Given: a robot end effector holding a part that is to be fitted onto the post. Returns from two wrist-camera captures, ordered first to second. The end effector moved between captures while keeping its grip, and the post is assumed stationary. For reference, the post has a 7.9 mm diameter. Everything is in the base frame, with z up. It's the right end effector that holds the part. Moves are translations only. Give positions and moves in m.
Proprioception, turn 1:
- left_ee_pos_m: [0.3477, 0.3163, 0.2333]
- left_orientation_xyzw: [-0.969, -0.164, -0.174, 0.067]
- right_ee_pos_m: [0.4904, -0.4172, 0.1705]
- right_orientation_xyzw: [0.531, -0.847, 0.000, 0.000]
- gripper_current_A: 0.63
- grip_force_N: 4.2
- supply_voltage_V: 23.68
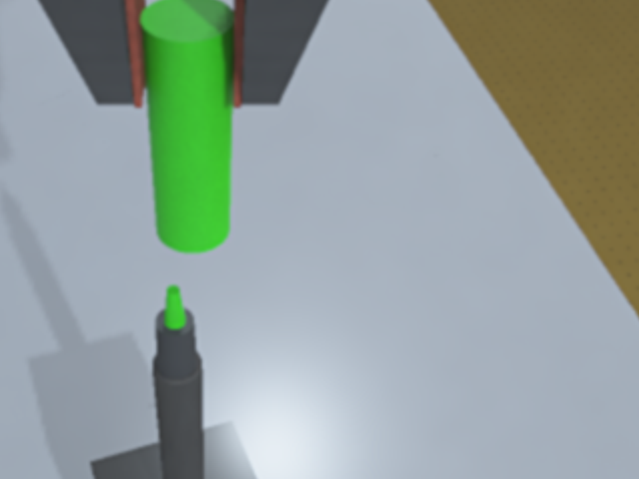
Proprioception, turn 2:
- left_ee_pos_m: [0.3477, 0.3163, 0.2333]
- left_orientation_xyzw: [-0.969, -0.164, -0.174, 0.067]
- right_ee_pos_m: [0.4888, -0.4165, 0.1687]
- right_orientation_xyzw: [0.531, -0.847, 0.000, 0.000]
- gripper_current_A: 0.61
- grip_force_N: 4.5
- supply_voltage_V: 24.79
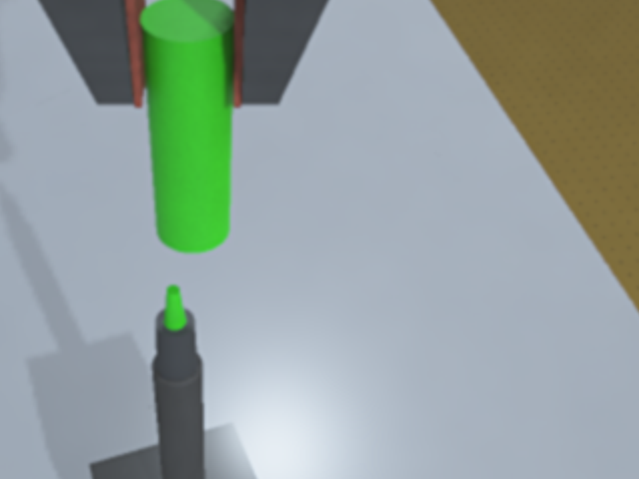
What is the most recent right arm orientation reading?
[0.531, -0.847, 0.000, 0.000]
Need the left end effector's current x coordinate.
0.3477 m
